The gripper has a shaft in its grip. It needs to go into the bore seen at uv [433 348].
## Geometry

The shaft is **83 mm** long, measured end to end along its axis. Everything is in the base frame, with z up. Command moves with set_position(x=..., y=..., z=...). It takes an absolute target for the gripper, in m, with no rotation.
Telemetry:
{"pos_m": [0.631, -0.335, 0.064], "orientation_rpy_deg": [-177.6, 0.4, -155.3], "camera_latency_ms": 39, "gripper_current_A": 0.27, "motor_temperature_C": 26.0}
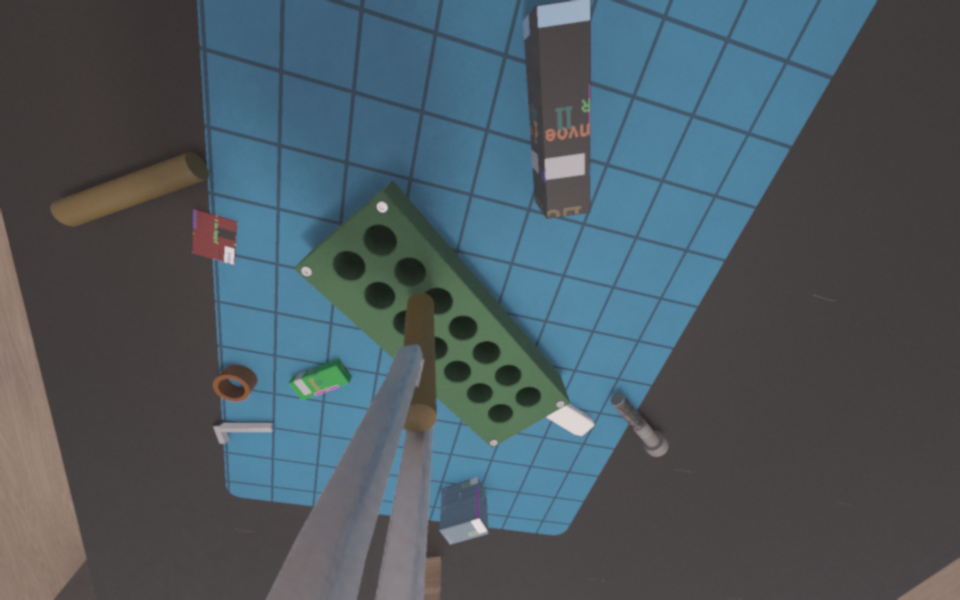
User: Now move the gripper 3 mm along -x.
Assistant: set_position(x=0.628, y=-0.335, z=0.064)
